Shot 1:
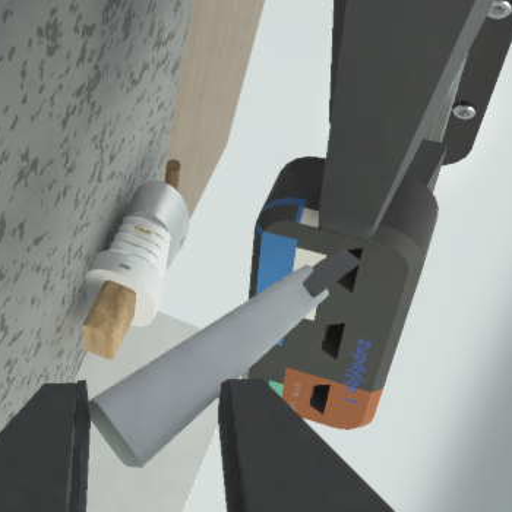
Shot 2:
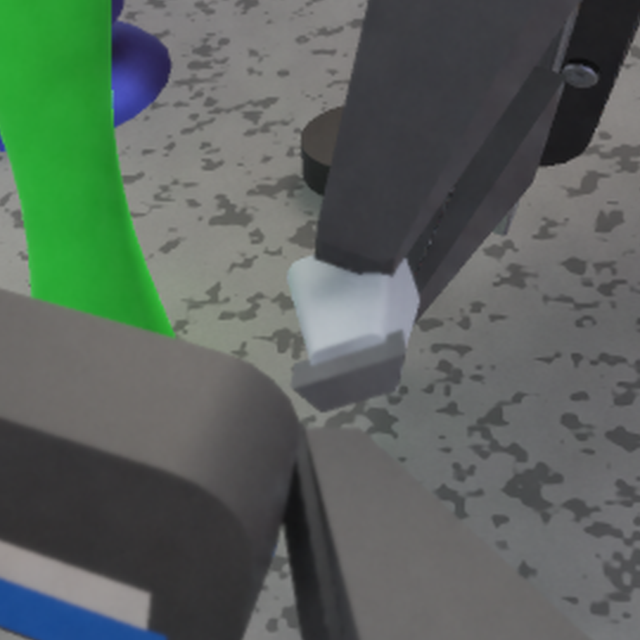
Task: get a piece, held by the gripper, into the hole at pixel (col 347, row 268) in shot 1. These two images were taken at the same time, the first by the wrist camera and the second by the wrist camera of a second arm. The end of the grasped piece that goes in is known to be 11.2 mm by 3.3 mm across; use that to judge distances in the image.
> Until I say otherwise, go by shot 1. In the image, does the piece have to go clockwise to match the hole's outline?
No.
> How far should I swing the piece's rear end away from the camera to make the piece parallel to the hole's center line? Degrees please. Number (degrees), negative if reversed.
-11
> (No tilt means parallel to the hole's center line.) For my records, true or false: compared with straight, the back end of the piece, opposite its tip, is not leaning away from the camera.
False
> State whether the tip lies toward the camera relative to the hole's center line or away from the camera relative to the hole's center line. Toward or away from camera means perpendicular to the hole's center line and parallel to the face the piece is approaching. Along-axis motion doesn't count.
toward
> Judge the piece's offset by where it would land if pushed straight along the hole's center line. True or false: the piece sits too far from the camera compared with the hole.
False
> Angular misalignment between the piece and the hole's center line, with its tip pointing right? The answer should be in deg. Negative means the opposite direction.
28
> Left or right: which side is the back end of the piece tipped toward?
Left
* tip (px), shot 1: (339, 261)
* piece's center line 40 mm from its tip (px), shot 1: (142, 410)
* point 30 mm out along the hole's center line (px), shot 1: (300, 397)
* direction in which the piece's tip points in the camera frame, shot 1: [0.78, -0.57, 0.25]
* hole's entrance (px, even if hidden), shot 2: (192, 426)
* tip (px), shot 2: (353, 386)
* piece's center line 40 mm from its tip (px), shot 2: (352, 298)
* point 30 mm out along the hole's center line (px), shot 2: (282, 232)
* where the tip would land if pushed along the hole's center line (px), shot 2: (323, 470)
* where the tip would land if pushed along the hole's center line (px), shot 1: (356, 216)
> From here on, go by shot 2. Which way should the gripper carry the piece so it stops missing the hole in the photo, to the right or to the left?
It should carry it to the left.
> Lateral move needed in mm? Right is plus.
-12 mm
